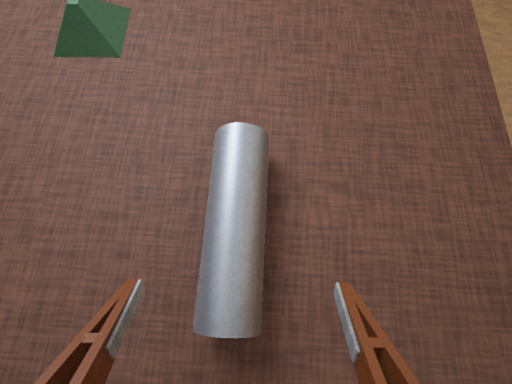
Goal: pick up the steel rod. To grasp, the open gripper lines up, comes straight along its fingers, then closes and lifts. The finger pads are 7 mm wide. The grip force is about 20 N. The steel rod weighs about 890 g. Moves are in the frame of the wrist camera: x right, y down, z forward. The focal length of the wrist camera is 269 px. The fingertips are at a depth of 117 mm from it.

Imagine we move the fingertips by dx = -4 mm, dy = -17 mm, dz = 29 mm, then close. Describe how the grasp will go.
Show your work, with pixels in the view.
Open fingertips: [158, 235] and [312, 237]
Their height above the table: 30 mm
Way in: clear.
The fingers overlap it by 13 mm from their tips.
They meet a corner or a slope.
That's too steep for friction to hold.
Answer: It slips out of the fingers as they lift.

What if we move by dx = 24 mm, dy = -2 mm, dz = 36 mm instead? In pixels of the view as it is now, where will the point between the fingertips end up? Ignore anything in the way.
[285, 259]

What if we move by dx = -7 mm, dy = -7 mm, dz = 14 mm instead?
[225, 260]
